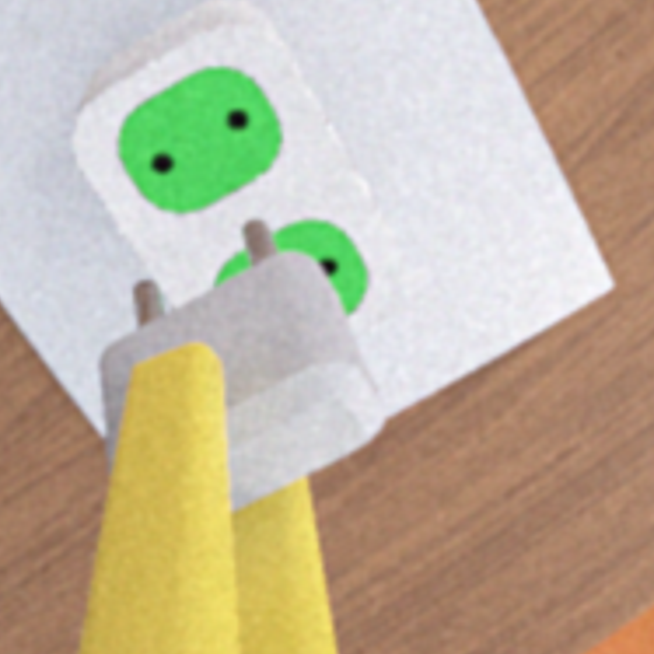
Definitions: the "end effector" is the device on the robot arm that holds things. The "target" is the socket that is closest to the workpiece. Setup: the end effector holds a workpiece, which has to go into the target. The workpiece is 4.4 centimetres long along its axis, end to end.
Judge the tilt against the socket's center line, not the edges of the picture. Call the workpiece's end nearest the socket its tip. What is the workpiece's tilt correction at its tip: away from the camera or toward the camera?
The tip needs 12° away from the camera.

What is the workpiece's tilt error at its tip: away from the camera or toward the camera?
The tip is off by 12° toward the camera.

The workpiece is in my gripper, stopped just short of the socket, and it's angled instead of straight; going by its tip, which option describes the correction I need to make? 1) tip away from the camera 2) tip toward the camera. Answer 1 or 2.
1

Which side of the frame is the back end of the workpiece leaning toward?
Right

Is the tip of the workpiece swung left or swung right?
It's swung left.

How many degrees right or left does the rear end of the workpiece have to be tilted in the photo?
6° left.

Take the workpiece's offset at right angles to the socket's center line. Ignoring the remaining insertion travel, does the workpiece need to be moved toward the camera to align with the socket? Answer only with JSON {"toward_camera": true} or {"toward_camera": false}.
{"toward_camera": false}

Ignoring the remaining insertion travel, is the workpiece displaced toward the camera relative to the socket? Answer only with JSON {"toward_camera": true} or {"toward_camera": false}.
{"toward_camera": true}

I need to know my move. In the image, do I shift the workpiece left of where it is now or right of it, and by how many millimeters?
Right of it, 1.6 mm

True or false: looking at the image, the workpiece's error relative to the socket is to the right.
False

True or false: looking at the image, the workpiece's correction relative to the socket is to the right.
True
